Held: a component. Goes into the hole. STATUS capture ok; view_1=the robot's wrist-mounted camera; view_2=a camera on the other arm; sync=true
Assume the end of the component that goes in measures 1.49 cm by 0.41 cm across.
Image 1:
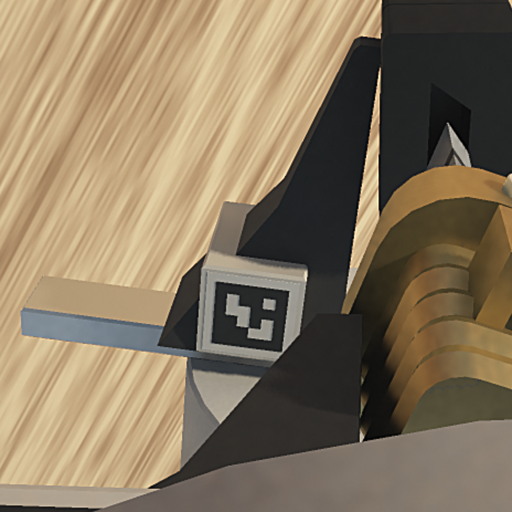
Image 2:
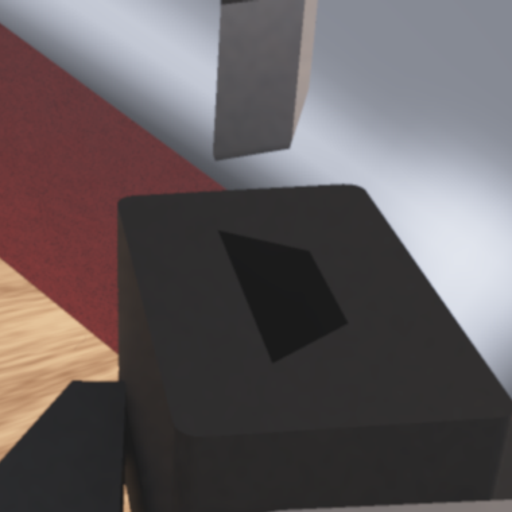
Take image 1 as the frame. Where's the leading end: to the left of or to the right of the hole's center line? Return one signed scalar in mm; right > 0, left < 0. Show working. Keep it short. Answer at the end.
Leading end at (439, 175), hole at (448, 143)
Gap along the axis ≈ 11.7 mm
Pushed straight in, it lands at (434, 141)
Its miss has a component of 13.6 px left
Scale that way ≈ 7.1 px/mm
Offset = 13.6 / 7.1 = 1.9 mm
Final answer: -1.9

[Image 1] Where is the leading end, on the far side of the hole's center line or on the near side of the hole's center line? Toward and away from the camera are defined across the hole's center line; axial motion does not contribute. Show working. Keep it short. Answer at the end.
Image 1: leading end at (439, 175), hole at (448, 143)
Image 2: leading end at (266, 119), hole at (285, 287)
Let g be the gap along the axis, d the offset away from image 1's camera, and s the offset to the right in image 1
s ≈ -1.9 mm
In image 1 it looks 3.9 mm out along the axis: 0.39 g + 0.92 d + 0.02 s = 3.9
In image 2 it looks 10.1 mm out along the axis: 0.88 g - 0.43 d + 0.22 s = 10.1
Solving: g = 11.6 mm, d = -0.7 mm
Final answer: near side

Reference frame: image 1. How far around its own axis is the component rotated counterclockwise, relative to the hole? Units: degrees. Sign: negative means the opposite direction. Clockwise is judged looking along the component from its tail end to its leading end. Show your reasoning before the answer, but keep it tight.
Across its leading end, its midline runs from (425, 171) to (452, 180)
Matched to the hole, that would run from (424, 175) to (453, 175)
So it's rolled about 20° clockwise
Final answer: -20

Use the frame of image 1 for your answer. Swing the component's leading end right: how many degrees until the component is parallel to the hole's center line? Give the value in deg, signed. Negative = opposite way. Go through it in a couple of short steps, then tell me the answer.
Leading end at (439, 175)
50 mm back along its center line: (476, 411)
If it were straight, that would be at (471, 411)
The difference has a component of 4.3 px right
At about 11.56 px/mm, that's 4.3 / 11.56 = 0.4 mm
Its tail end leans asin(0.4 / 50) = 0° that way
Final answer: 0

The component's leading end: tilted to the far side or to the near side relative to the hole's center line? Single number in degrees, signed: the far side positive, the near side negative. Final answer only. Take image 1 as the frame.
0
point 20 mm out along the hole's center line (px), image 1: (458, 205)
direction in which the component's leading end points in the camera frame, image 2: [0.02, 0.84, 0.55]
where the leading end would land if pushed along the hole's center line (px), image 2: (254, 287)
